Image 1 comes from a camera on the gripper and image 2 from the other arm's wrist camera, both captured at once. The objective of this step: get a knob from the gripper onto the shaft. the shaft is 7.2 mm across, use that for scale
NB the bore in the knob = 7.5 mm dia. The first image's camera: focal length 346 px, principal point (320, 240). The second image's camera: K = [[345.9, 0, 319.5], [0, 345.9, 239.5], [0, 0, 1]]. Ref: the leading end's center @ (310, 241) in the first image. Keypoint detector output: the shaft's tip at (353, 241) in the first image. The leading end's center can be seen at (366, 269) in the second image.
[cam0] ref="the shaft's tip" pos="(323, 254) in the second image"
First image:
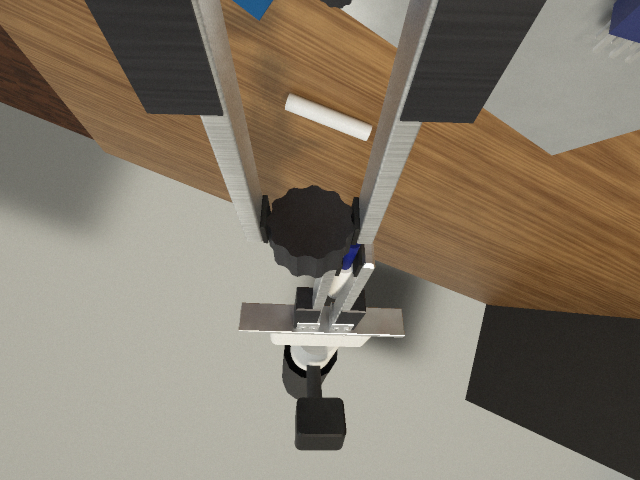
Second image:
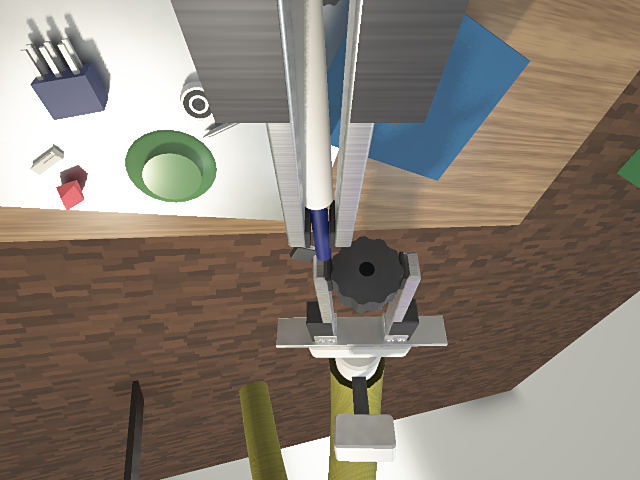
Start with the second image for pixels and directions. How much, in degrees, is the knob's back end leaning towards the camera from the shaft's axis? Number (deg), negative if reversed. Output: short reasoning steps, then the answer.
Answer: Leading end at (366, 269)
10 mm back along its center line: (365, 275)
If it were straight, that would be at (366, 279)
The difference has a component of 3.3 px away from the camera
At about 1.76 px/mm, that's 3.3 / 1.76 = 1.9 mm
Its back end leans asin(1.9 / 10) = 11° that way, so its leading end points towards the camera
Answer: -11

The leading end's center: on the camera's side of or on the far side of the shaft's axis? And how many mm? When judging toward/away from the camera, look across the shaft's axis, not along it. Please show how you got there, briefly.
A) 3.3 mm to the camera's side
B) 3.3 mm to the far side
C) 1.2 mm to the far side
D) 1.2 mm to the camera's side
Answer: The second image: leading end at (366, 269), shaft at (323, 254)
The first image: leading end at (310, 241), shaft at (353, 241)
Let g be the gap along the axis, d the offset away from the second image's camera, and s the offset to the right in the second image
s ≈ 20.0 mm
In the second image it looks 9.2 mm out along the axis: 0.55 g - 0.83 d + 0.1 s = 9.2
In the first image it looks -6.9 mm out along the axis: 0.35 g + 0.87 d - 0.34 s = -6.9
Solving: g = 8.0 mm, d = -3.3 mm
Answer: A
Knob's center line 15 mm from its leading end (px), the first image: (310, 222)
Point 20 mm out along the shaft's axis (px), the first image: (359, 224)
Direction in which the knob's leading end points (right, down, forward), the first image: [-0.04, 0.51, 0.86]
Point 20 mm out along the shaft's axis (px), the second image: (326, 275)
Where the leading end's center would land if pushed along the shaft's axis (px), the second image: (367, 260)
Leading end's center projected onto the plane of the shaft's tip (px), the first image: (309, 247)

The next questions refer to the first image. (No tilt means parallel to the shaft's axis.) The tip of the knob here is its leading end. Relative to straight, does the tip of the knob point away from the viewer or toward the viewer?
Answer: toward

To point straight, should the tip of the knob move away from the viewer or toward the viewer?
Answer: away
